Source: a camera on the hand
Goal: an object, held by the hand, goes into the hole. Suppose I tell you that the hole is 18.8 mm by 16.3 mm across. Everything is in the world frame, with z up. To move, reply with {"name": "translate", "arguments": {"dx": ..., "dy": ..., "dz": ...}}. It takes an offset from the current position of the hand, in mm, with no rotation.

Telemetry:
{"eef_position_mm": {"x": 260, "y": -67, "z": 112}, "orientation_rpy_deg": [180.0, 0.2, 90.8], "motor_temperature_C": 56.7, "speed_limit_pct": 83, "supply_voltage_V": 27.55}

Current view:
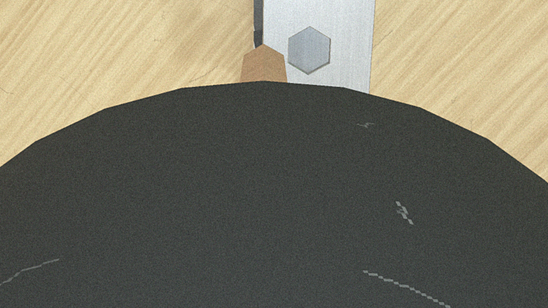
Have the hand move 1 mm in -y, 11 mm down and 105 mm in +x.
{"name": "translate", "arguments": {"dx": 105, "dy": -1, "dz": -11}}
